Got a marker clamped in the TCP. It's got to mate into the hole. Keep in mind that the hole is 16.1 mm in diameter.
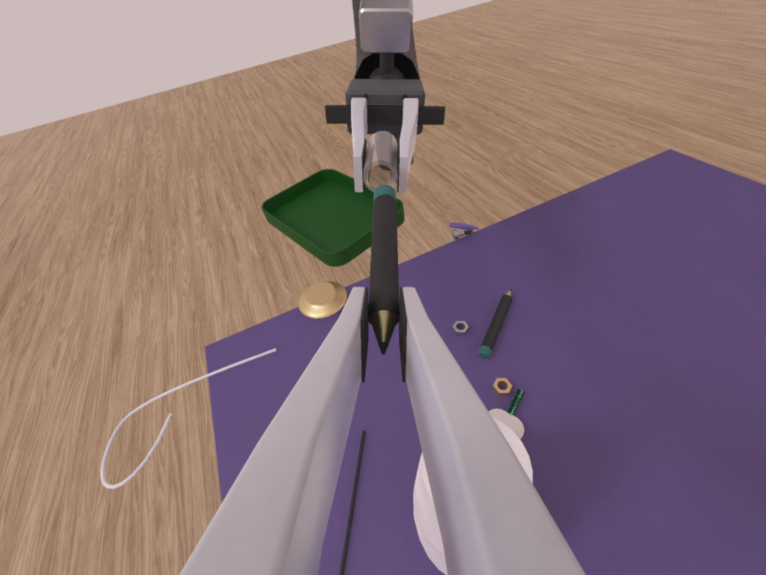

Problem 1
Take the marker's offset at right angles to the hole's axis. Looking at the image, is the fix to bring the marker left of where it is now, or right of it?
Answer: The fix is to bring it left.

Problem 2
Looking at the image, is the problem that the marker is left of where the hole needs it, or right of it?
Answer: It's right of it.

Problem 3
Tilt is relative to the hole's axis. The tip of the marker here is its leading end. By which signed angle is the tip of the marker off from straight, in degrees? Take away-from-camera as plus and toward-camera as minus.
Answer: -5°

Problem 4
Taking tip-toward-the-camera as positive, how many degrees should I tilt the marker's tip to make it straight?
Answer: -5 degrees

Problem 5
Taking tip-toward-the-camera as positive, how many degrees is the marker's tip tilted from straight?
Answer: 5 degrees
